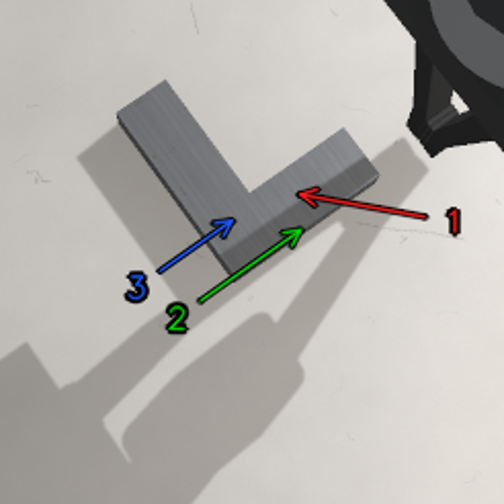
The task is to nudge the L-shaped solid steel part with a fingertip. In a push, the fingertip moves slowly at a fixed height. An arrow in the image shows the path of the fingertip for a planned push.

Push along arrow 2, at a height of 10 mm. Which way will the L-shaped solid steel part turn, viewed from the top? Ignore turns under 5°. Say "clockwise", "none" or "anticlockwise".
anticlockwise
